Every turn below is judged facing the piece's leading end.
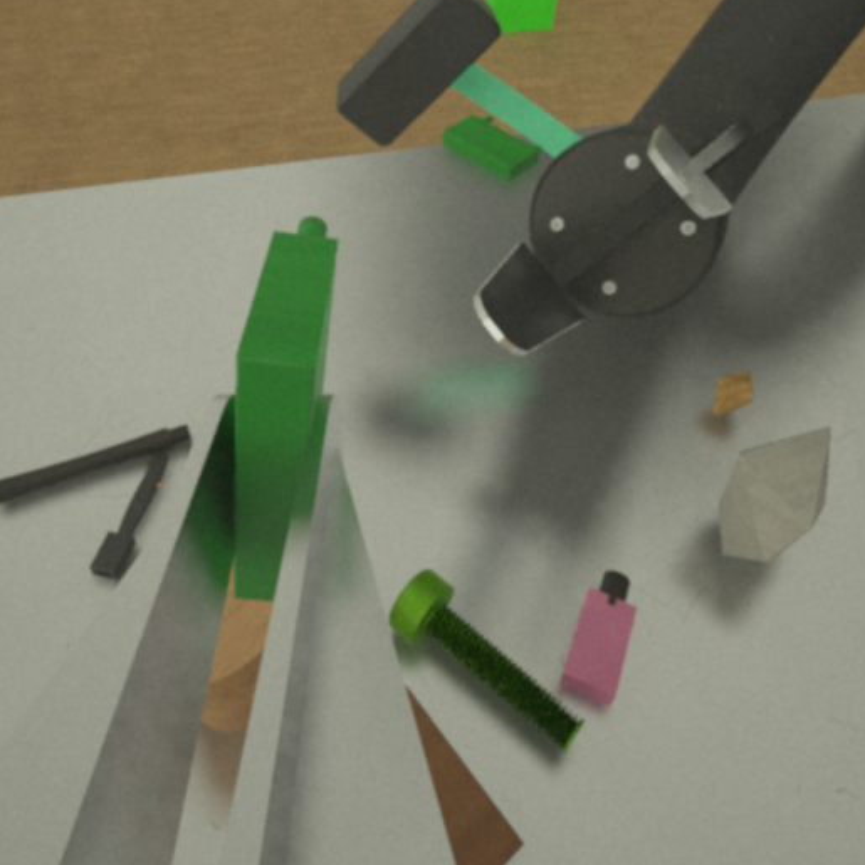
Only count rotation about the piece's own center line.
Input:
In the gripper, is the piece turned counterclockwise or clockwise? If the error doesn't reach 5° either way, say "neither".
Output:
counterclockwise
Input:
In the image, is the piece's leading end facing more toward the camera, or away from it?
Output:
away
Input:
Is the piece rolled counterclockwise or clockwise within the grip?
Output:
counterclockwise
